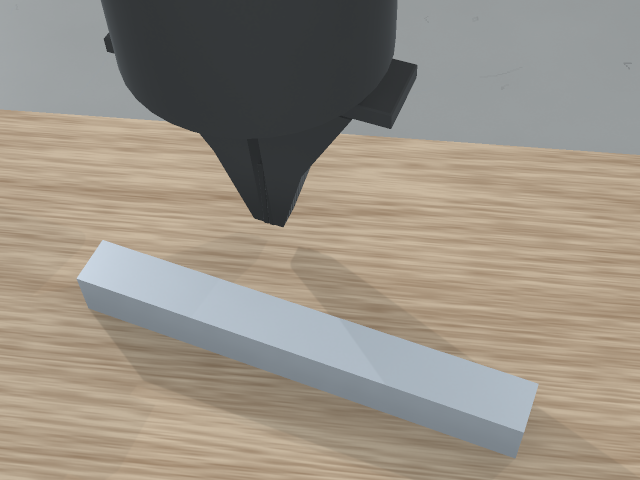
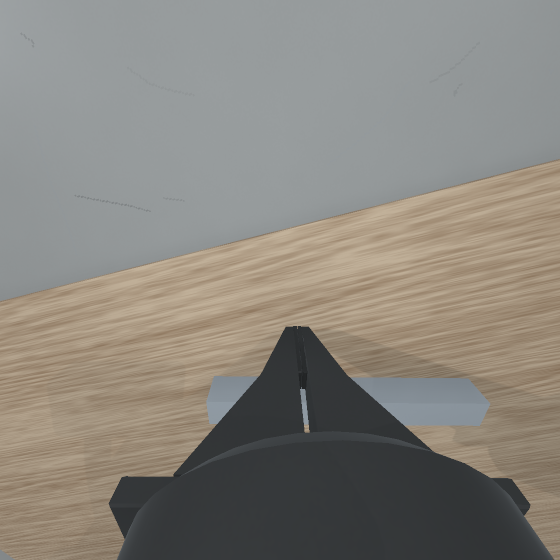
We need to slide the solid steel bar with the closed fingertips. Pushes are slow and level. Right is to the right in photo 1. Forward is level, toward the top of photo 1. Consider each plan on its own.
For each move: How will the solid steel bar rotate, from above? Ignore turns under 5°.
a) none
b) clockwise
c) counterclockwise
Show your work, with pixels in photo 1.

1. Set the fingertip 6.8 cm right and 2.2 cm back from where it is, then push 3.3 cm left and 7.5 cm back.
Center of mass: (298, 343)
Path: (473, 261) to (386, 472)
Looking along the push, its line passes 4.2 cm left of the center of mass.
Pushing on the left turns it clockwise.
Answer: b

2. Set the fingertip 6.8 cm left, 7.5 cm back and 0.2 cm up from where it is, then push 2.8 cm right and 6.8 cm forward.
Center of mass: (298, 343)
Path: (46, 403) to (160, 225)
Looking along the push, its line passes 6.3 cm left of the center of mass.
Pushing on the left turns it clockwise.
Answer: b

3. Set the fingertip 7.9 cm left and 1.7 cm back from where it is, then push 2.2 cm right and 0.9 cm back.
Center of mass: (298, 343)
Path: (43, 257) to (103, 278)
The line of the push goes through the center of mass.
That leaves almost no lever to turn it.
Answer: a
